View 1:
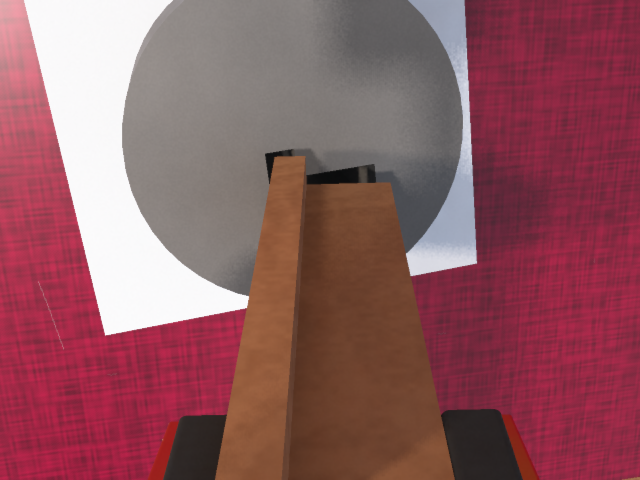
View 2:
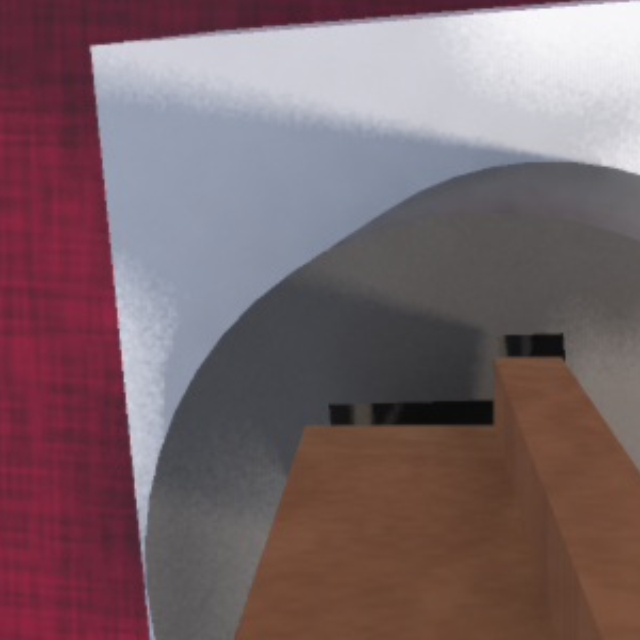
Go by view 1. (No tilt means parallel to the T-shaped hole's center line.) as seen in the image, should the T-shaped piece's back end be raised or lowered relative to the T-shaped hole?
it should be raised.

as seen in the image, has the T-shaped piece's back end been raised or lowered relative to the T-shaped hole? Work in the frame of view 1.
it's been lowered.

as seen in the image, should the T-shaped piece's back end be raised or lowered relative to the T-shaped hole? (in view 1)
it should be raised.

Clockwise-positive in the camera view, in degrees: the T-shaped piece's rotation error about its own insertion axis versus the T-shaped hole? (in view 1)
4°

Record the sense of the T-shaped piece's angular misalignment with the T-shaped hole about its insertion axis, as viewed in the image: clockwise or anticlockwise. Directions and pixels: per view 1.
clockwise

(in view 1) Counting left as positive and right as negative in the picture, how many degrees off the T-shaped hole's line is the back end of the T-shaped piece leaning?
12°

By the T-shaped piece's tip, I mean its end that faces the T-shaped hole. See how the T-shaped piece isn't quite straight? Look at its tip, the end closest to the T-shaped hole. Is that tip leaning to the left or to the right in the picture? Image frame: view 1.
Right

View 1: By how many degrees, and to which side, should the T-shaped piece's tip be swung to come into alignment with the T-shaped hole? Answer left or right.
12 degrees, left
